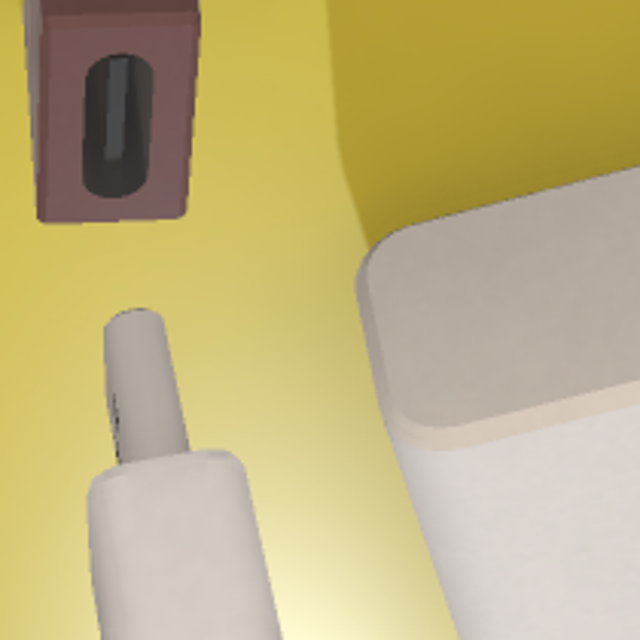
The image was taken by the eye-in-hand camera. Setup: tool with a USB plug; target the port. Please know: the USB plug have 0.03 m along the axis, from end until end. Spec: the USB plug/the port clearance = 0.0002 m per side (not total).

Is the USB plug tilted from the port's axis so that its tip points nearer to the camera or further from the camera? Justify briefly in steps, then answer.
Tip at [133, 356]
10 mm back along its center line: [177, 585]
If it were straight, that would be at [154, 562]
The difference has a component of 30.7 px further from the camera
At about 15.49 px/mm, that's 30.7 / 15.49 = 2.0 mm
Its back end leans asin(2.0 / 10) = 12° that way, so its tip points nearer to the camera
Final answer: Nearer

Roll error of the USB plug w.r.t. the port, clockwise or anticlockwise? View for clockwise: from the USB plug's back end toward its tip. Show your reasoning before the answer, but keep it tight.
Across its tip, its midline runs from [103, 361] to [163, 350]
Matched to the port, that would run from [103, 360] to [162, 352]
So it's rolled about 4° anticlockwise
Final answer: Anticlockwise

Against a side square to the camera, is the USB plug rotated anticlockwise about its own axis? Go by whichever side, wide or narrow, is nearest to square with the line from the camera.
No

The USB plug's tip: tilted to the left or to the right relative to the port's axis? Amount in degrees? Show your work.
Tip at [133, 356]
10 mm back along its center line: [177, 585]
If it were straight, that would be at [154, 562]
The difference has a component of 20.8 px to the right
At about 26.09 px/mm, that's 20.8 / 26.09 = 0.8 mm
Its back end leans asin(0.8 / 10) = 5° that way, so its tip points to the left
Final answer: Left, 5°

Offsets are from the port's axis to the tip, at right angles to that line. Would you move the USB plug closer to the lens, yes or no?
Yes

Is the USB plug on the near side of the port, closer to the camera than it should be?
No
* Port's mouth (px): [117, 127]
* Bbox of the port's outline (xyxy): [81, 54, 153, 197]
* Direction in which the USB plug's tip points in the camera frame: [-0.20, -0.74, 0.64]
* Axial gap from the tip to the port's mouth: 8.8 mm
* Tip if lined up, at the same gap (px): [133, 282]
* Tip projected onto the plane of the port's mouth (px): [117, 200]
